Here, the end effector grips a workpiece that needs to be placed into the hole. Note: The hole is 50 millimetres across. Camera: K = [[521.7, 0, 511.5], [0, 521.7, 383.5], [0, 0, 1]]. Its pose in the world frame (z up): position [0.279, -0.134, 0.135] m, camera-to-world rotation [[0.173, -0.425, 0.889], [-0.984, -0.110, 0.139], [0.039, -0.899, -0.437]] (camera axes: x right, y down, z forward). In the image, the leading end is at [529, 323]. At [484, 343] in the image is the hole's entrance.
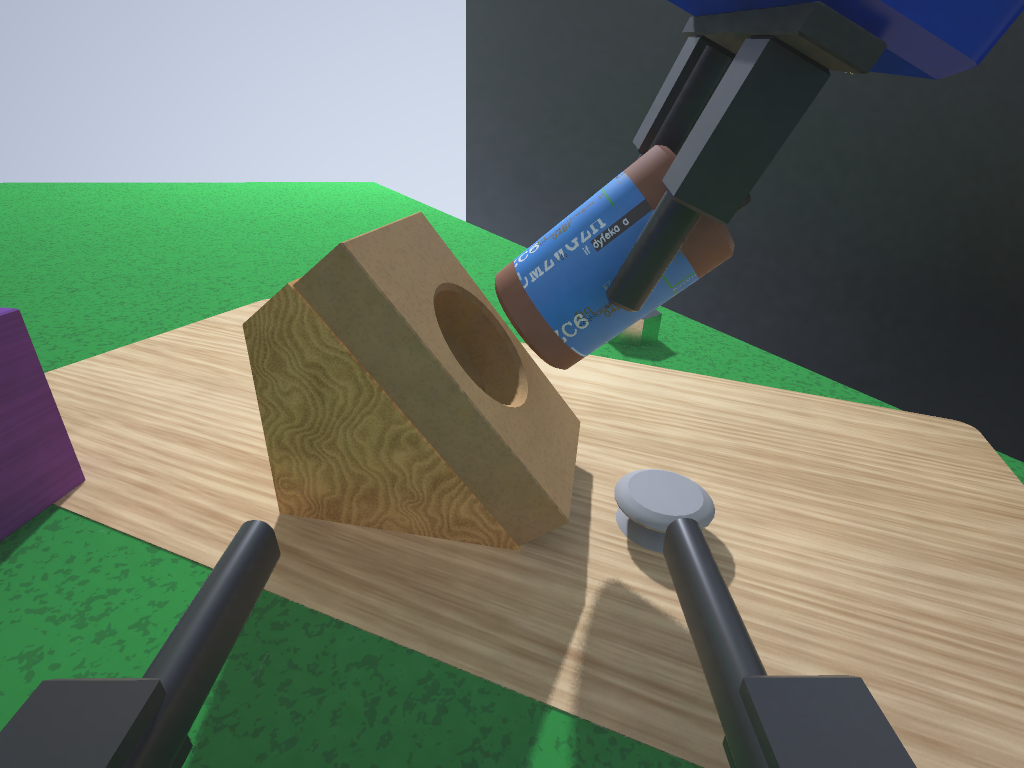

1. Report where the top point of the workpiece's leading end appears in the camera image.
[497, 280]
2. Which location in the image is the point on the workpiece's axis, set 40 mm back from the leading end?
[616, 259]
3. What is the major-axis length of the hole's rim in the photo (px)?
134 px
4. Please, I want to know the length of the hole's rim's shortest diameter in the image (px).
52 px
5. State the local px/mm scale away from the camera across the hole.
1.0
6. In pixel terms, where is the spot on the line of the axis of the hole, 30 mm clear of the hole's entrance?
[549, 299]
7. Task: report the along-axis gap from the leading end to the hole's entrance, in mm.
15.2 mm
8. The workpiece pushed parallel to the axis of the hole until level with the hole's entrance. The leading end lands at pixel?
[499, 343]
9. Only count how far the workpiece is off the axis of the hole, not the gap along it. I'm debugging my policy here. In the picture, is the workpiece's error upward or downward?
Downward
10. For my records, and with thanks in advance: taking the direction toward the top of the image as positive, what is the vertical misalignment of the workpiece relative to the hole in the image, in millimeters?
-3.3 mm
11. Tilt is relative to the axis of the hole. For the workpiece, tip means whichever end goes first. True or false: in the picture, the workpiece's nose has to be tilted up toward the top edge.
True
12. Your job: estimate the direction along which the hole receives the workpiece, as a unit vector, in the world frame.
[0.00, 0.77, -0.64]
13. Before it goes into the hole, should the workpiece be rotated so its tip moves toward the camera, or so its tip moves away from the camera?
It should be rotated so its tip moves away from the camera.
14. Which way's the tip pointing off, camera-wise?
Toward the camera.
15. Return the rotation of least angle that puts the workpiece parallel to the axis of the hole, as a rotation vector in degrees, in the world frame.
[2, -2, -3]
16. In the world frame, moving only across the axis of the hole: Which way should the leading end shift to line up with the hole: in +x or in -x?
-x
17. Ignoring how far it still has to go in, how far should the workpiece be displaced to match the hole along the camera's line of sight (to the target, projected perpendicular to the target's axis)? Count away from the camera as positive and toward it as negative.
-12.8 mm
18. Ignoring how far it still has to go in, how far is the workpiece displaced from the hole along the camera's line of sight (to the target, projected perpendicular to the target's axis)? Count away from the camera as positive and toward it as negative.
+12.8 mm
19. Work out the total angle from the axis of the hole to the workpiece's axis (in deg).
4°
